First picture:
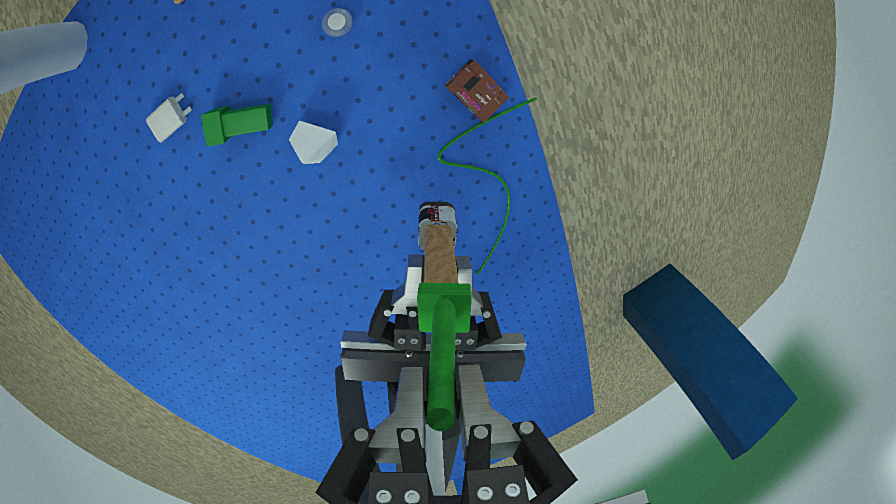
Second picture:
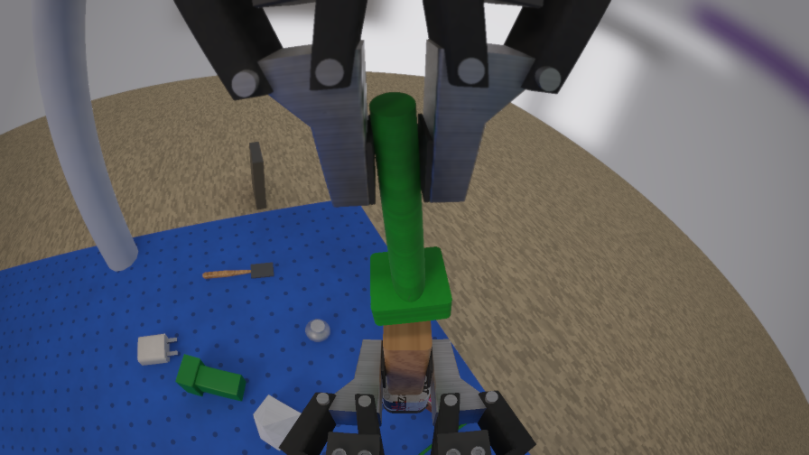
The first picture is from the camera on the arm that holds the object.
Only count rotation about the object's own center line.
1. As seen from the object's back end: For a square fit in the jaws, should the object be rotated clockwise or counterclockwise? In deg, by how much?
0.1° counterclockwise
